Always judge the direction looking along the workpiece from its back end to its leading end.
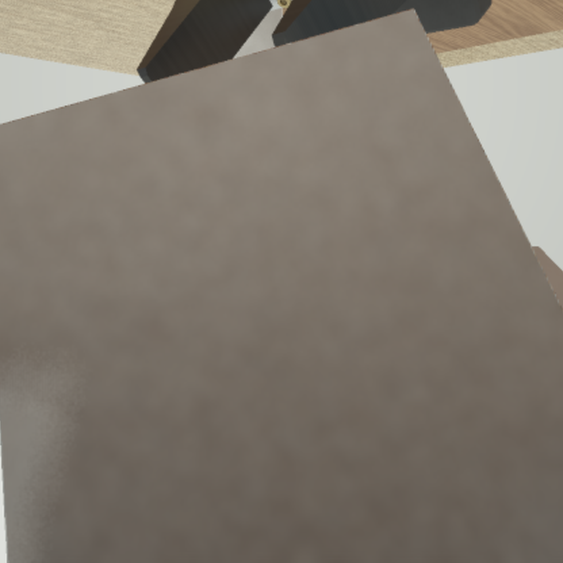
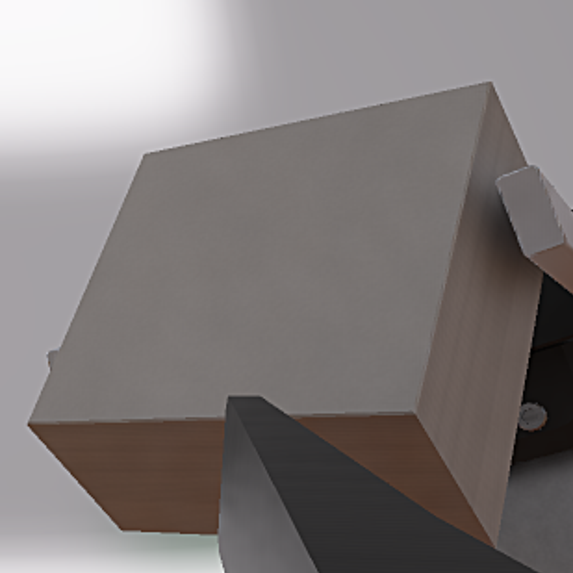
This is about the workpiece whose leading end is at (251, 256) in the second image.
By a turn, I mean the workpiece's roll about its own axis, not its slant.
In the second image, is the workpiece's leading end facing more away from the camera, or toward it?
Toward
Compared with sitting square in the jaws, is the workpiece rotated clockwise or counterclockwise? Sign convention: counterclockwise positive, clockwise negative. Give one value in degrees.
18
